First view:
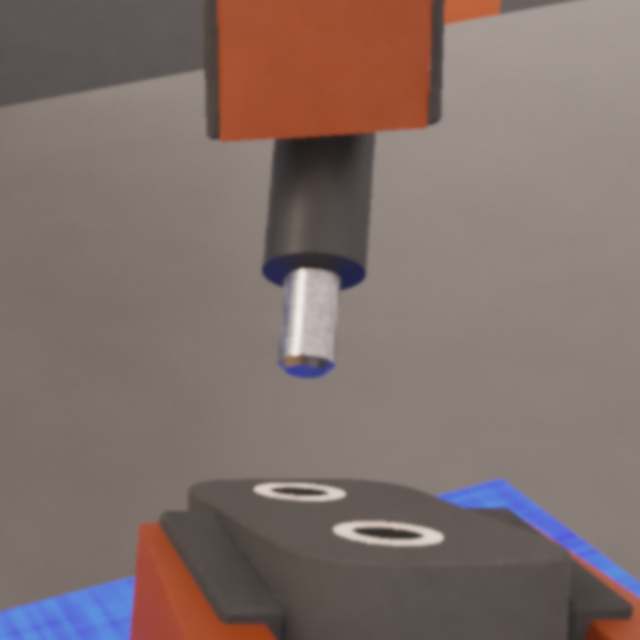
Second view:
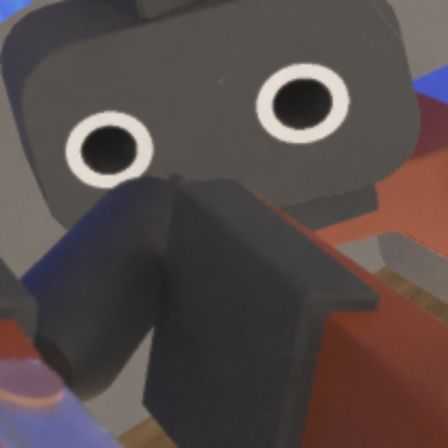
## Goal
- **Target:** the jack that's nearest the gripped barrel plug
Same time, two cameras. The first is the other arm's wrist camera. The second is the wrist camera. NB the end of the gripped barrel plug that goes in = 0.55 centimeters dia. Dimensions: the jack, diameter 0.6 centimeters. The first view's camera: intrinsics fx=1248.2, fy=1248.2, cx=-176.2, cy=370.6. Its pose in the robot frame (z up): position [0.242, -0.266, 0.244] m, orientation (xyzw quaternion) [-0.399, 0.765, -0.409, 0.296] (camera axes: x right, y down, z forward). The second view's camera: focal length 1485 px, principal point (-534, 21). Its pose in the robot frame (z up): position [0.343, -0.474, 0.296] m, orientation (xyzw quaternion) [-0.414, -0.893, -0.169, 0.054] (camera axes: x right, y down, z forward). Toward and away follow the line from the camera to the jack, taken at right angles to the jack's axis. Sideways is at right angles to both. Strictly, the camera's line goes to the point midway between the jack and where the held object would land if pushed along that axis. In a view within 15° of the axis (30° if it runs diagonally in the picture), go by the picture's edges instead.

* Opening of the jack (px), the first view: (299, 491)
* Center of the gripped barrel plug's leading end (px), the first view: (305, 371)
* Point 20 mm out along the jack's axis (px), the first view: (304, 302)
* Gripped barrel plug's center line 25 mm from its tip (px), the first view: (322, 154)
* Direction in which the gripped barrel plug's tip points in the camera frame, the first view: [-0.19, 0.94, -0.30]
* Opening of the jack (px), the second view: (108, 150)
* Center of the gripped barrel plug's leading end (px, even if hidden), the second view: (177, 198)
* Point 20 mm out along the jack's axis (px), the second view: (151, 223)
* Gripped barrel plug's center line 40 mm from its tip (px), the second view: (67, 325)
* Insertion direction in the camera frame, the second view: [0.20, -0.28, 0.94]
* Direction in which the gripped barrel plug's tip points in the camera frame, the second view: [0.60, -0.17, 0.78]
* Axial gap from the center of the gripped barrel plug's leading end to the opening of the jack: 13.1 mm
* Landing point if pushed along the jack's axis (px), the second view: (147, 151)
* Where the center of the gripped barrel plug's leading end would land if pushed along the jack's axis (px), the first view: (301, 498)

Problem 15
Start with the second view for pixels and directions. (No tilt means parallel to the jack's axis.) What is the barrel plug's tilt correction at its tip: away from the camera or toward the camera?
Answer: The tip needs 18° toward the camera.

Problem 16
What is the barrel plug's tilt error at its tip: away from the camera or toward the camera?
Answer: The tip is off by 18° away from the camera.

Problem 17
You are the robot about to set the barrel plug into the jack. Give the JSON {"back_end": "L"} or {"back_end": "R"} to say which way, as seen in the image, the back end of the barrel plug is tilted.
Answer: {"back_end": "L"}

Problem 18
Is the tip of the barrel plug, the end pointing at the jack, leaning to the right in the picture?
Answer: Yes
